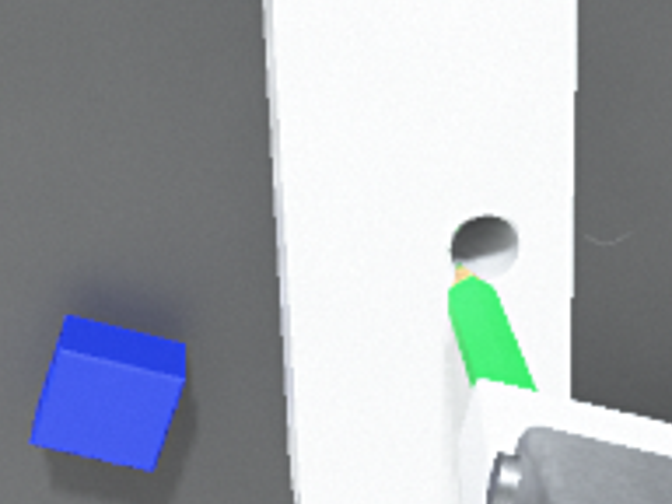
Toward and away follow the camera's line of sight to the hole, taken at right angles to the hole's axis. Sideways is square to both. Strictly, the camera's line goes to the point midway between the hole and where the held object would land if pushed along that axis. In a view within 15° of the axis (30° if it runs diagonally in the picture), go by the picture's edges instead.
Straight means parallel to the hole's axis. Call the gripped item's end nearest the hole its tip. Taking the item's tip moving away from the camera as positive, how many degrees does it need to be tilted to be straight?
-3°
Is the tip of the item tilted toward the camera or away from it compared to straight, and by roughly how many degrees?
Away from the camera, 3°
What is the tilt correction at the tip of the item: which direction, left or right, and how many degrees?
Left, 2°
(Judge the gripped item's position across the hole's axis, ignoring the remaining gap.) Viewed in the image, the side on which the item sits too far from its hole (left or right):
Left
